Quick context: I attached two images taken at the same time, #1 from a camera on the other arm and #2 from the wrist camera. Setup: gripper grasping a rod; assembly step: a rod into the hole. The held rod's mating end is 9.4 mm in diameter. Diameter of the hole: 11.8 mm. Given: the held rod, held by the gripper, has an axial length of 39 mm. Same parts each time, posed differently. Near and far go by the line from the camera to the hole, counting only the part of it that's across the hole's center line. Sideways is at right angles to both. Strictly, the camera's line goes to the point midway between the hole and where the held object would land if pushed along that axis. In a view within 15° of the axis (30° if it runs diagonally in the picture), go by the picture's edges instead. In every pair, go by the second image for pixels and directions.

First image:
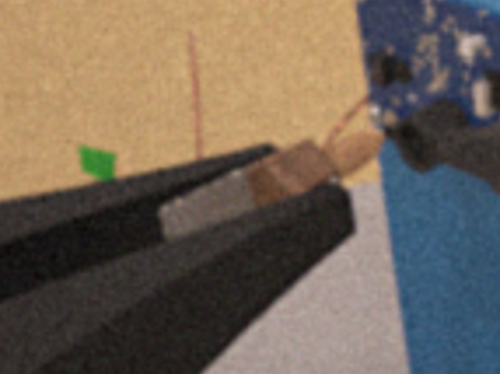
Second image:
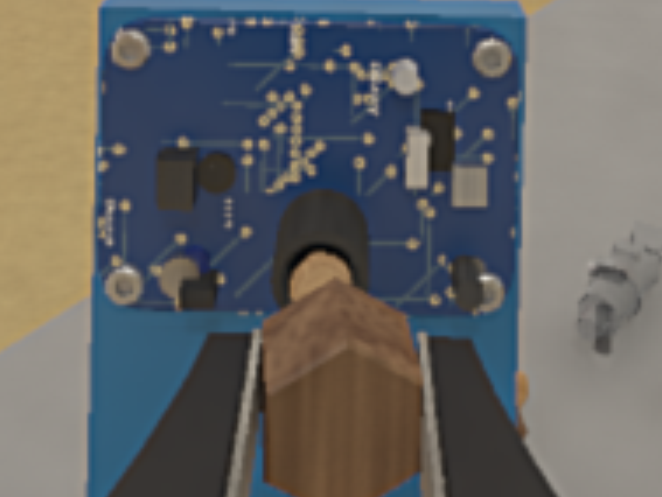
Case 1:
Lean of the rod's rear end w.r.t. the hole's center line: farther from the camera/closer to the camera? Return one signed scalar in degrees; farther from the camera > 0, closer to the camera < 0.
0.1
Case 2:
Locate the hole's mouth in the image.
(320,280)
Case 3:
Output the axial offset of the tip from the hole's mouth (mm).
10.6 mm

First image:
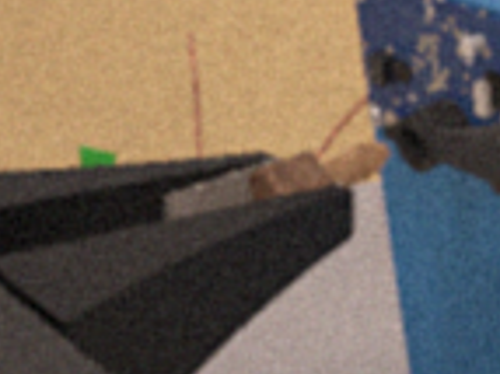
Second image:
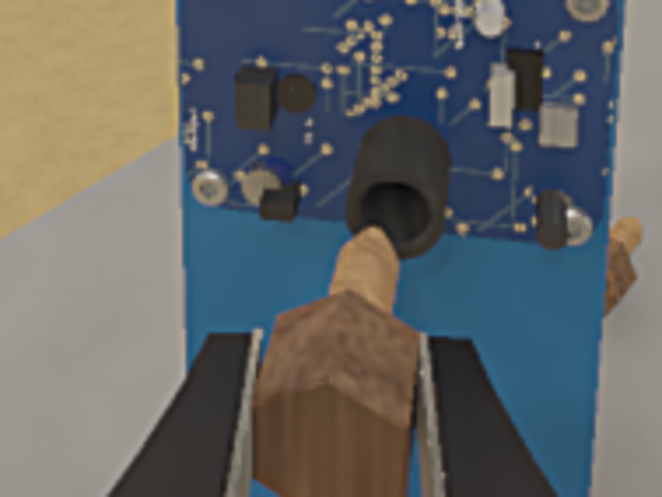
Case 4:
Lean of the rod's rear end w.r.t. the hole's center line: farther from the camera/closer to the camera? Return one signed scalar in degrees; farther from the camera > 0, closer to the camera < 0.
0.1
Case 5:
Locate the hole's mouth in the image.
(394,216)
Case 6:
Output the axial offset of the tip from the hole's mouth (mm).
7.8 mm

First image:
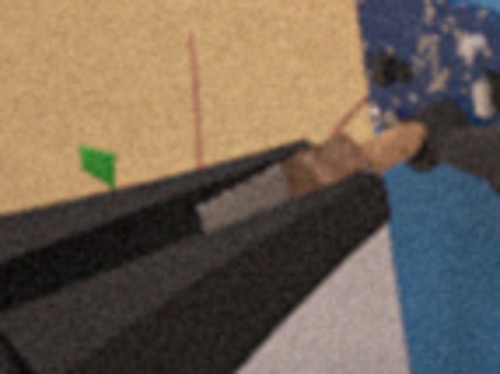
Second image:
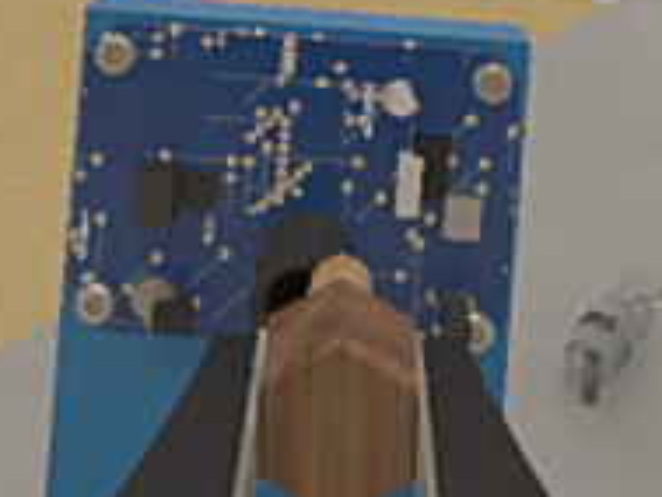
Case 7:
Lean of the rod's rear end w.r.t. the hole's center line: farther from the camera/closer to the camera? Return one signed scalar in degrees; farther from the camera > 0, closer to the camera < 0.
1.4
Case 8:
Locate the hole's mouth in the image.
(300,309)
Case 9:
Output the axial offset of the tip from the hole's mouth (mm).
1.2 mm

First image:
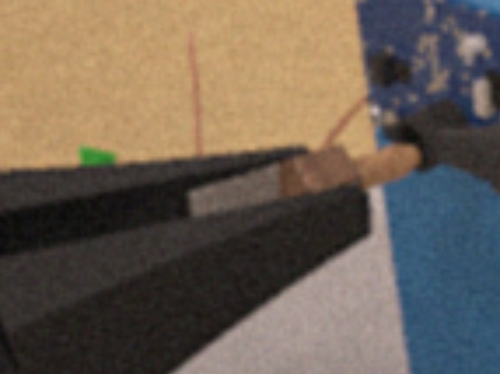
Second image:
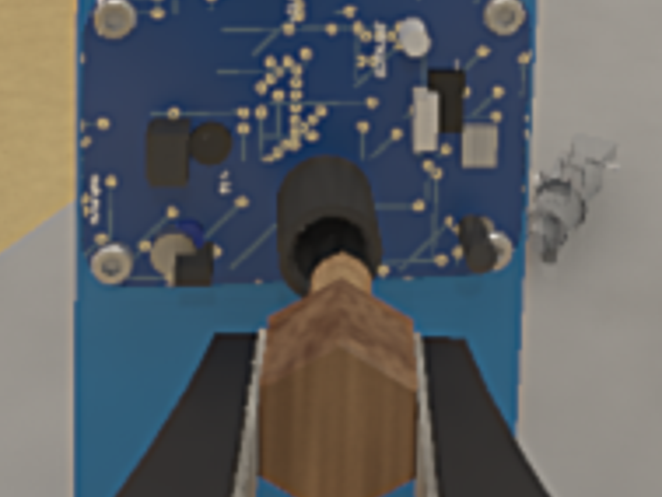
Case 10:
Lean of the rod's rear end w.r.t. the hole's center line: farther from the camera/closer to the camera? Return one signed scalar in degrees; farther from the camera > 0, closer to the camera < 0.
-5.7
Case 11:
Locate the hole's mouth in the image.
(330,255)
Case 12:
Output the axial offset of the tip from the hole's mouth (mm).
0.4 mm

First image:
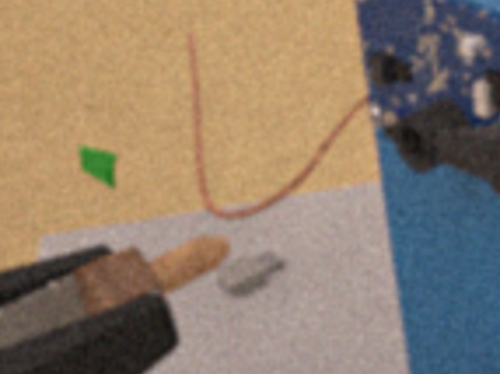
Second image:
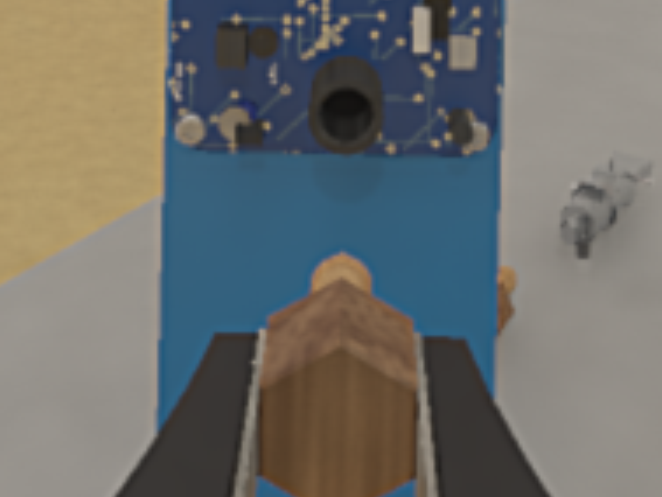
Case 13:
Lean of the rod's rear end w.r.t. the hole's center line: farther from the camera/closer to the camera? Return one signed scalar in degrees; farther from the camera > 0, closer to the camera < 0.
0.0
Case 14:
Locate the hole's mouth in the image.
(346,117)
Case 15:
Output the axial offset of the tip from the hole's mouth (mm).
62.2 mm

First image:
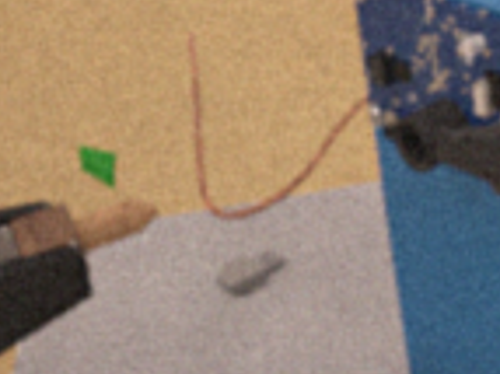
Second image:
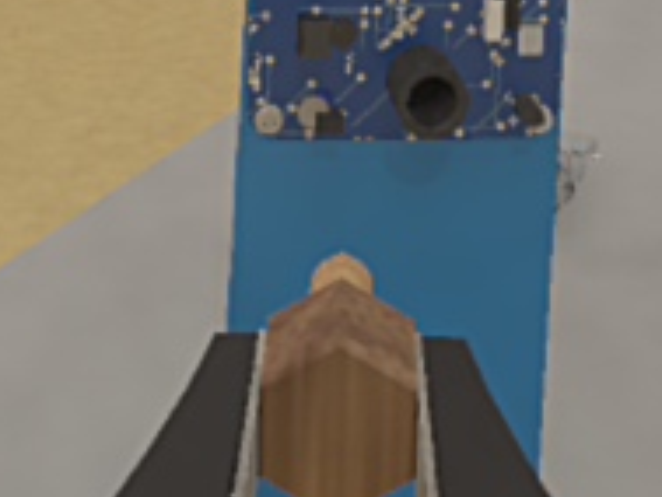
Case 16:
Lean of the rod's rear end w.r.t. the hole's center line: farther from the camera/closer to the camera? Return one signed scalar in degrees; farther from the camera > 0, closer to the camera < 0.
-3.6
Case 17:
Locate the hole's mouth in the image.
(433,103)
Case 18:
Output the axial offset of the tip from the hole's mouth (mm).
67.7 mm
